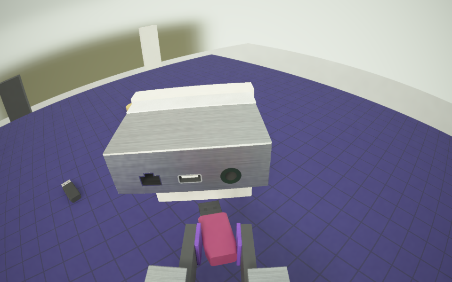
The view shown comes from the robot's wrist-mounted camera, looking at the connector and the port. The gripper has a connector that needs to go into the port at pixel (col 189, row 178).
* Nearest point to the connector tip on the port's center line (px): (189, 191)
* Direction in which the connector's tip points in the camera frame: [-0.23, -0.52, 0.82]
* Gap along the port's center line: 11 mm
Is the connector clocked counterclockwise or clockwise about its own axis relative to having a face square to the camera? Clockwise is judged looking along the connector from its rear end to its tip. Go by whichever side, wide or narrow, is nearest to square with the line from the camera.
Clockwise
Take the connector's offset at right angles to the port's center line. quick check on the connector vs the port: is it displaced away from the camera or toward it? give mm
away from the camera, 10 mm
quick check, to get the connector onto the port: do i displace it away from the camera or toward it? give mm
toward the camera, 10 mm
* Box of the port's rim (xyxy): [178, 174, 201, 182]
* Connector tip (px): (208, 204)
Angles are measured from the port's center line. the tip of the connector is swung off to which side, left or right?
left
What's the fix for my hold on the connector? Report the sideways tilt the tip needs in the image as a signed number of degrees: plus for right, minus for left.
10°
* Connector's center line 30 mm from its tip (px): (219, 246)
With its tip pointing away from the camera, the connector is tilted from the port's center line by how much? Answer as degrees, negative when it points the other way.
+2
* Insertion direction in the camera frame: [-0.06, -0.55, 0.84]
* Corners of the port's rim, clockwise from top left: (178, 176), (200, 174), (201, 181), (179, 182)
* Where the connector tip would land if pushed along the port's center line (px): (208, 191)
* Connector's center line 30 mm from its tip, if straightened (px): (209, 247)
